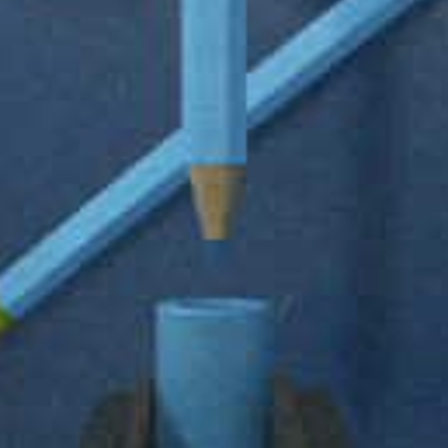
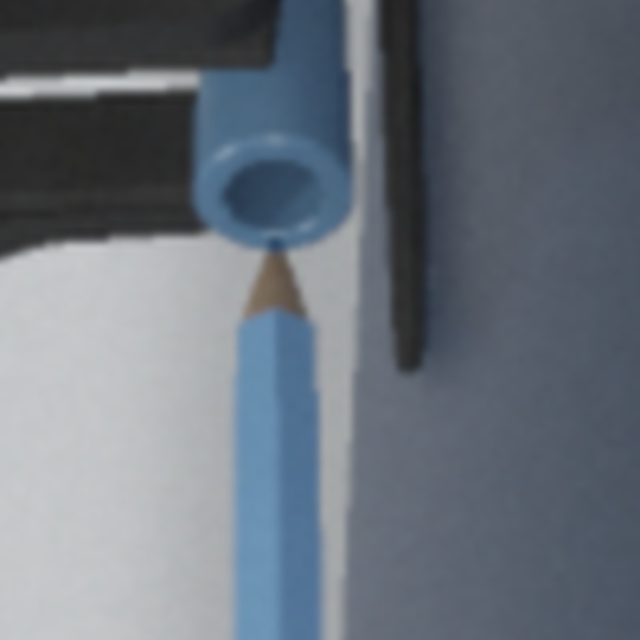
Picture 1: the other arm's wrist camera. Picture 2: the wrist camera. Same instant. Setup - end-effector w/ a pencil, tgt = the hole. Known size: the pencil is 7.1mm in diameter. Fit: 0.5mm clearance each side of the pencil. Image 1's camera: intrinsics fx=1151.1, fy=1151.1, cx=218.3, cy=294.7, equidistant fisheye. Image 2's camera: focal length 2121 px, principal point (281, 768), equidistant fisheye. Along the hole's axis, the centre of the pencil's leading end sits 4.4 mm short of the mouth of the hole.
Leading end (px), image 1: (214, 265)
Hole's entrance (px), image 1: (214, 304)
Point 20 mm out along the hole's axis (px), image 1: (214, 125)
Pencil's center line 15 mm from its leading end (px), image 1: (214, 130)
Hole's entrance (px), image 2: (275, 198)
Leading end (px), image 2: (275, 236)
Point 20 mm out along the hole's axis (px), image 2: (276, 381)
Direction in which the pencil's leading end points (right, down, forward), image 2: [-0.01, -0.86, 0.51]
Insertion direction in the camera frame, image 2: [-0.01, -0.86, 0.51]
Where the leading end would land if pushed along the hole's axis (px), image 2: (275, 198)
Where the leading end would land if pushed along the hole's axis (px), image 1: (214, 304)
